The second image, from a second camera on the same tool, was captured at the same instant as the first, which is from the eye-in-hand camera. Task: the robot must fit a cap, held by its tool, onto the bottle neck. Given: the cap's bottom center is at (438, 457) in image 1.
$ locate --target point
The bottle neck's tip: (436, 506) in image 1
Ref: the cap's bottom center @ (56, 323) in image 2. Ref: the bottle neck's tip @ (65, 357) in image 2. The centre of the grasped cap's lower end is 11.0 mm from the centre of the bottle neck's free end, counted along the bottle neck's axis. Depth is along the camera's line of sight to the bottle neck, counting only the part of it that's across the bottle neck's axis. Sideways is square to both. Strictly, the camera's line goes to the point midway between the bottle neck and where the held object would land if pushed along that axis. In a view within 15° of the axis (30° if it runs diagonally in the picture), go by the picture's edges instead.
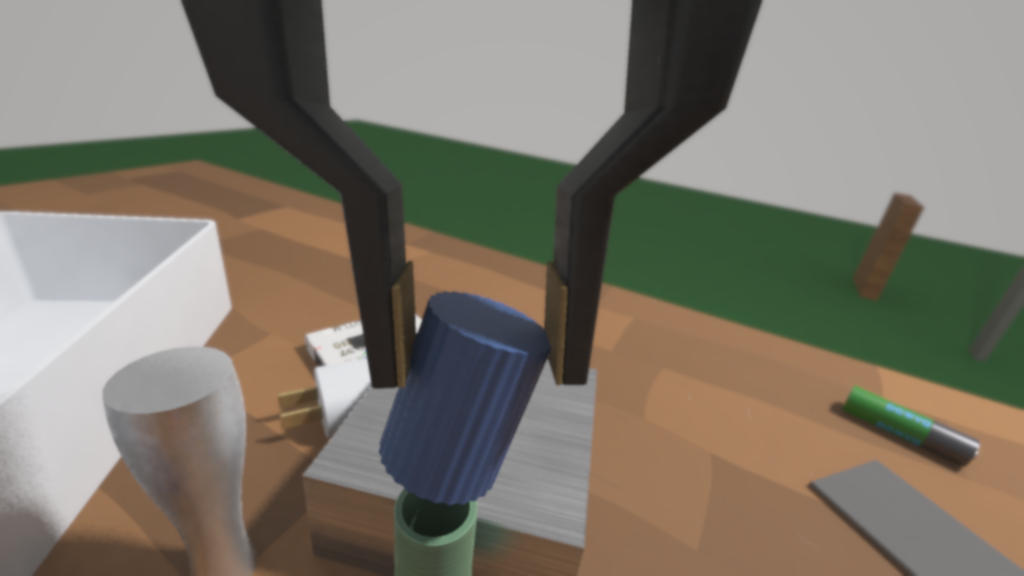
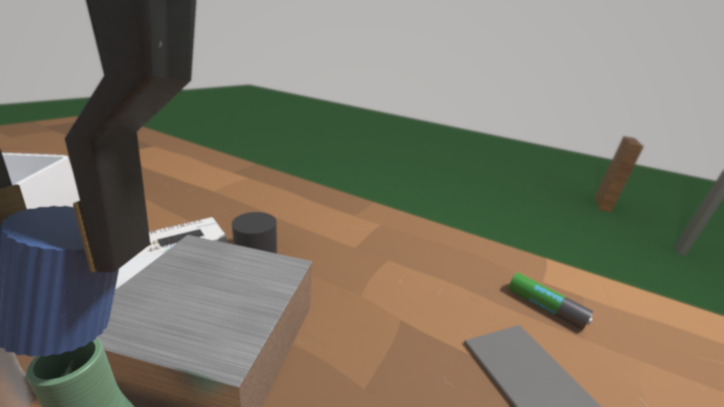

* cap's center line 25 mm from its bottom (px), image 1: (486, 334)
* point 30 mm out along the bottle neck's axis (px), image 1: (441, 375)
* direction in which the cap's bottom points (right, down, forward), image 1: [-0.35, 0.90, 0.25]
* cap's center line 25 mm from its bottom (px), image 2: (68, 236)
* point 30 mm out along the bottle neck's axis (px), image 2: (24, 265)
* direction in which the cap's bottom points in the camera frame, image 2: [-0.35, 0.90, 0.25]
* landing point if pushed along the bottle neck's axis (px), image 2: (69, 353)
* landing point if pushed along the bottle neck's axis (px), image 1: (437, 500)

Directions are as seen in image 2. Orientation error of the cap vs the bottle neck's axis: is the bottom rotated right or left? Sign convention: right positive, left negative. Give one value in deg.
-18

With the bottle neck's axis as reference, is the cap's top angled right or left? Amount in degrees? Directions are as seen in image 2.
right, 18°

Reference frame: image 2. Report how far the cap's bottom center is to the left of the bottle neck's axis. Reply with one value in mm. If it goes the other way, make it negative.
-0.9

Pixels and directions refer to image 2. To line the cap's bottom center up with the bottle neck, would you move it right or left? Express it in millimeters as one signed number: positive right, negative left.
-0.9

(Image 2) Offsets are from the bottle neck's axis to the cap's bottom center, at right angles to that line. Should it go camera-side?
Yes.

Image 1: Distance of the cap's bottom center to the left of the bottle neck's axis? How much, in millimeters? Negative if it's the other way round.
-0.1

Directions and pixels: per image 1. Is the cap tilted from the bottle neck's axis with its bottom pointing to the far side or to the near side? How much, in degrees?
near side, 9°
